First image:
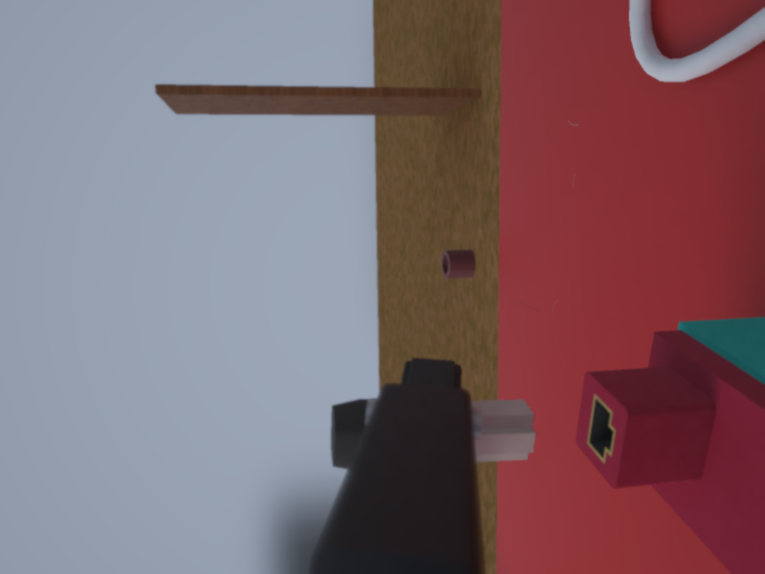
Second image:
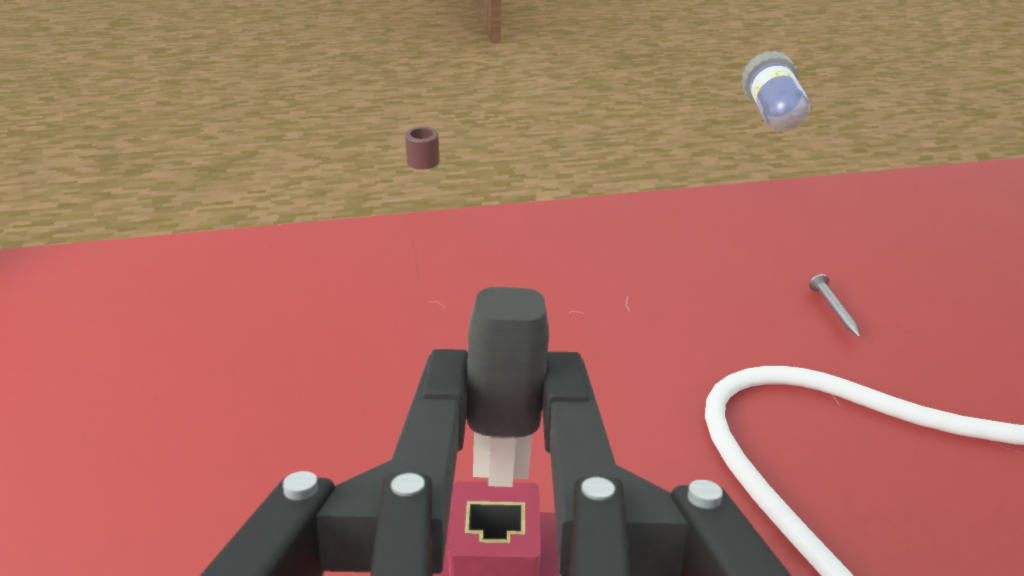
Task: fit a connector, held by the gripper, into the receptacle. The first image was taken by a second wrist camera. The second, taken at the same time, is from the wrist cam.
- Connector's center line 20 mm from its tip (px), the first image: (440, 432)
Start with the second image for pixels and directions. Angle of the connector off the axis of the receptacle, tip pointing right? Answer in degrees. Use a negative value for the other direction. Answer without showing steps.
-2
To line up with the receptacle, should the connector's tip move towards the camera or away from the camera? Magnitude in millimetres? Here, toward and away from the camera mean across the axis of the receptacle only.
1 mm towards
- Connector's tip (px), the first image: (526, 429)
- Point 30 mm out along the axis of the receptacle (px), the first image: (475, 438)
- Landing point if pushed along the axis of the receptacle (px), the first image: (599, 423)
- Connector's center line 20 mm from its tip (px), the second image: (504, 399)
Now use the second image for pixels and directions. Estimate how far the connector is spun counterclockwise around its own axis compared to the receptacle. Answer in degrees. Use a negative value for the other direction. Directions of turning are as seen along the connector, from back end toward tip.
0
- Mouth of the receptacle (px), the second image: (495, 517)
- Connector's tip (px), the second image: (500, 466)
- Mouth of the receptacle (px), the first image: (599, 428)
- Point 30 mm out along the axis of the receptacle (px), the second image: (496, 430)
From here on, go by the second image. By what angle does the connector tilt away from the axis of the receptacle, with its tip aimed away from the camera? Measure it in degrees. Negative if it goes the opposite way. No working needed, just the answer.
-2
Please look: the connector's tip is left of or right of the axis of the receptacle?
Right
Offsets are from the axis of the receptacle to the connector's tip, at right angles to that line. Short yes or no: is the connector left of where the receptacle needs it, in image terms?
No
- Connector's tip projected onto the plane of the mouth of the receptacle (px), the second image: (499, 515)
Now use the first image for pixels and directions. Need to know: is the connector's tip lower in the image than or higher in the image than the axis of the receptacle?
Higher
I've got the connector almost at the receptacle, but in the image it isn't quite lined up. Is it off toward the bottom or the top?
top
